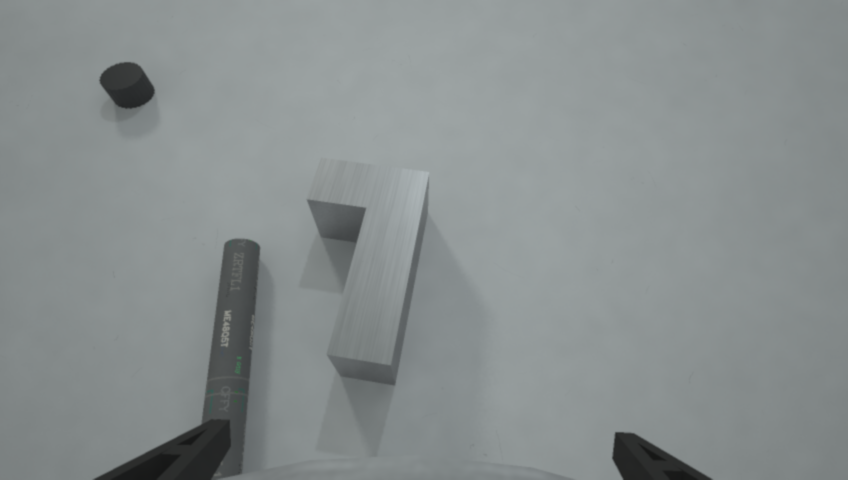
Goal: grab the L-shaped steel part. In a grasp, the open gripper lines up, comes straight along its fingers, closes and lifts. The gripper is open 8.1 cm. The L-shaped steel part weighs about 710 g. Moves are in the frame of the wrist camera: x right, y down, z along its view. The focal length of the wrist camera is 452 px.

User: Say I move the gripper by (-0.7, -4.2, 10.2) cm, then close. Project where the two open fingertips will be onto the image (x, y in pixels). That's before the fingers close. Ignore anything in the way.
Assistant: (314, 238) and (499, 243)

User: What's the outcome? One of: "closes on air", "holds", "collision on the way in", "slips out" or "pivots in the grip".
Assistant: holds

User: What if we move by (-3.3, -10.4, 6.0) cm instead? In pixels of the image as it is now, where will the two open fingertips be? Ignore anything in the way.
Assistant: (208, 56) and (442, 62)

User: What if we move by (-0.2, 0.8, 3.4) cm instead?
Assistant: (275, 411) and (558, 421)

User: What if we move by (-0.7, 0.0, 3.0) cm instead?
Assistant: (252, 386) and (543, 396)

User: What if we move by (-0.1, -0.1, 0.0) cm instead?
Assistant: (227, 429) and (610, 442)
